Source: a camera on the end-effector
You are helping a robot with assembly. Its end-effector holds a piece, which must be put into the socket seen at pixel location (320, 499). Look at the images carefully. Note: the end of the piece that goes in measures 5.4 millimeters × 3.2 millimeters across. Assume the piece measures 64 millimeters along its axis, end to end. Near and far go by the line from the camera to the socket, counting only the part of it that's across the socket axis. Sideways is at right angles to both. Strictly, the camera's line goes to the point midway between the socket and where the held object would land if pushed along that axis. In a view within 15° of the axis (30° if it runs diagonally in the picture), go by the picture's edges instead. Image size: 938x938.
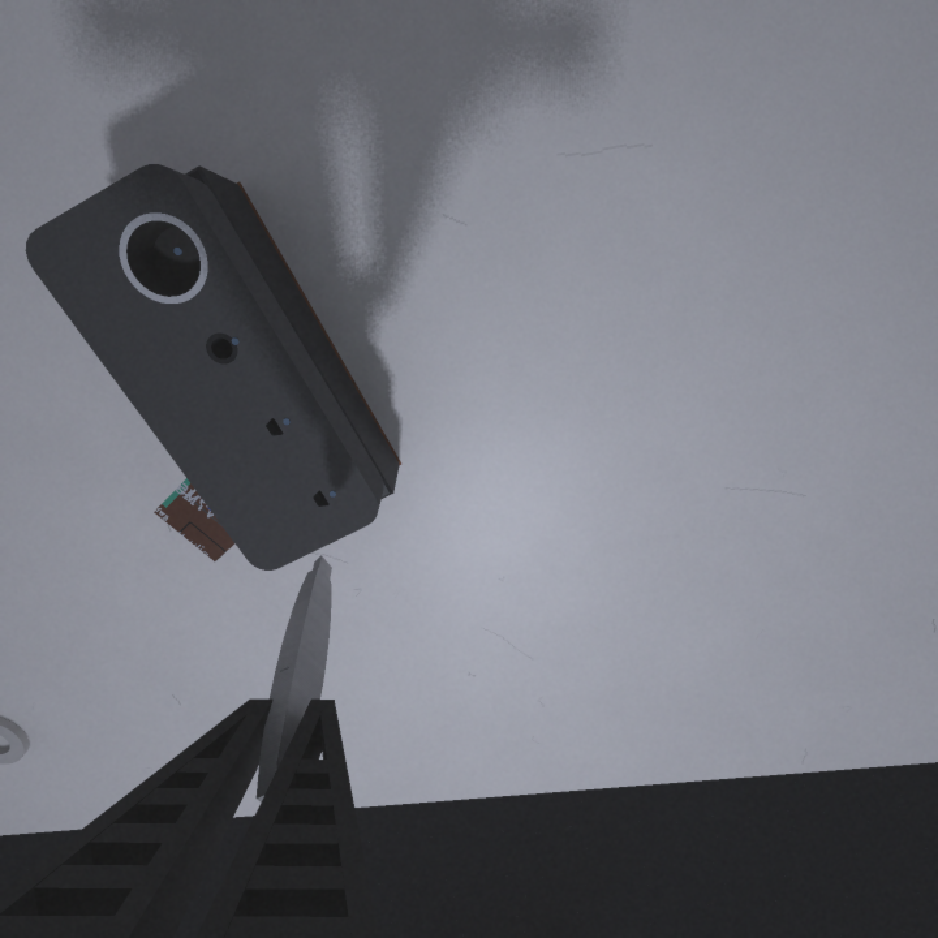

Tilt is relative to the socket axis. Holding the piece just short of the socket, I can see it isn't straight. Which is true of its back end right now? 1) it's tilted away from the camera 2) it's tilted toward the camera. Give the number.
1

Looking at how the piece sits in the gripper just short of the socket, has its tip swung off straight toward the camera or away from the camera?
Its tip has swung 7.9° toward the camera.

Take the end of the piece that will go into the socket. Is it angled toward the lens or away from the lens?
Toward the lens

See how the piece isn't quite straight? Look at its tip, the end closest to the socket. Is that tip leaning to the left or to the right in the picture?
Left

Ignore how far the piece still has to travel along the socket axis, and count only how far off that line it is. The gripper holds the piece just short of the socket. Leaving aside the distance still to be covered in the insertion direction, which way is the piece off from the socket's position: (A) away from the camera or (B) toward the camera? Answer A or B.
A

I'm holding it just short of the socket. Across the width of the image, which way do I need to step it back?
To the left.
